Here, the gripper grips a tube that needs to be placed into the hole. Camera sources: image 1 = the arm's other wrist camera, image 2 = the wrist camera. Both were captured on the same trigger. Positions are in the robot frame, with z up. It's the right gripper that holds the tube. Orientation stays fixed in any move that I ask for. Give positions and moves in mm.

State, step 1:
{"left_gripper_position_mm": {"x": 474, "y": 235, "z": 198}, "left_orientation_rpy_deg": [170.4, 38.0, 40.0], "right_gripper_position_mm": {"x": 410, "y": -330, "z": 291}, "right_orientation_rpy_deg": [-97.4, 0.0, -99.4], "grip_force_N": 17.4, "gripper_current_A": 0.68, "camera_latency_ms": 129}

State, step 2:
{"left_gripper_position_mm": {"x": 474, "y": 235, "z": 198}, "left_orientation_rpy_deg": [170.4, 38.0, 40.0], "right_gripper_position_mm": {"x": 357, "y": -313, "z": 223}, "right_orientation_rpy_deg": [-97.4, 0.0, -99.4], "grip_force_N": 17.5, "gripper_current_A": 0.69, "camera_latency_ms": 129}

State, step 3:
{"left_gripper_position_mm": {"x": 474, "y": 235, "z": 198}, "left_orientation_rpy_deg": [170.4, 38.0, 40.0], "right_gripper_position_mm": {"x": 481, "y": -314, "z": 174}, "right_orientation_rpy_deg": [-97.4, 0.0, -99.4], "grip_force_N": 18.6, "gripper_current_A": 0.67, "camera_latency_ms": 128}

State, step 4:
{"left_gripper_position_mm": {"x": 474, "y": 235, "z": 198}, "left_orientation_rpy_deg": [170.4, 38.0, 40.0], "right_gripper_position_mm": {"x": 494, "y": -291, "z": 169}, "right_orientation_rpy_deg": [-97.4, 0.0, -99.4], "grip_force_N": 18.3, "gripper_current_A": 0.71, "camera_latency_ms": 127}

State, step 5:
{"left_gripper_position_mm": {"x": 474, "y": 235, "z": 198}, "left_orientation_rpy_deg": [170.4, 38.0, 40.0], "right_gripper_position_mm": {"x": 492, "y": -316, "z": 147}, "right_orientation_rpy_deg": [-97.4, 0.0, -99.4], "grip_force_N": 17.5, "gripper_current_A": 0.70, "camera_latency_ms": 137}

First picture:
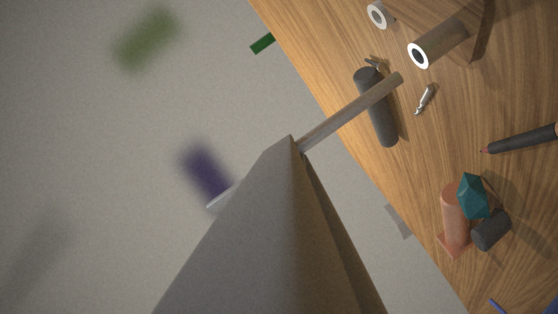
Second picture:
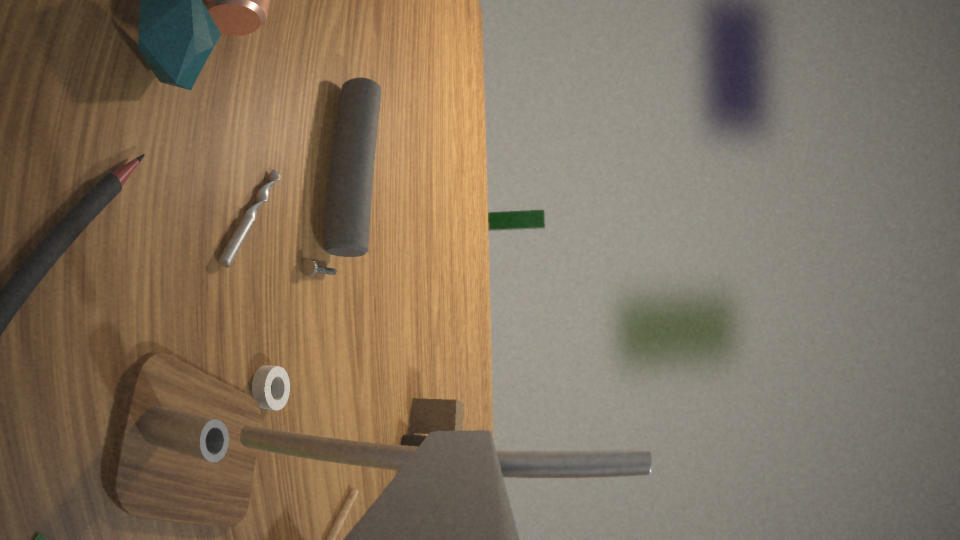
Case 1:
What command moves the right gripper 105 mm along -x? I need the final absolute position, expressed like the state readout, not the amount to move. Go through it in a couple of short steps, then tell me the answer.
Now at {"x": 492, "y": -316, "z": 147}
Move by {"x": -105, "y": 0, "z": 0}
x: 492 - 105 = 387
y: -316 + 0 = -316
z: 147 + 0 = 147
=> {"x": 387, "y": -316, "z": 147}
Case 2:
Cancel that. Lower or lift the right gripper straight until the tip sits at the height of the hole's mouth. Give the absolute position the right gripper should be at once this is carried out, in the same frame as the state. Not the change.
{"x": 492, "y": -316, "z": 133}
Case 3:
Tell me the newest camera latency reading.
137 ms
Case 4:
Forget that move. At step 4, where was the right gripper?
{"x": 494, "y": -291, "z": 169}
